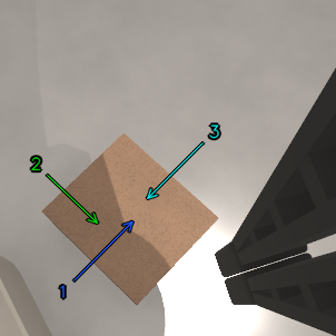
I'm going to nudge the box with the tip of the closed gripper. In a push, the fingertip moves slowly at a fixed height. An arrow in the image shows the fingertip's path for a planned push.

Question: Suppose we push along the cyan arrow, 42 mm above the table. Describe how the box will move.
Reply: It slides along with almost no turn.
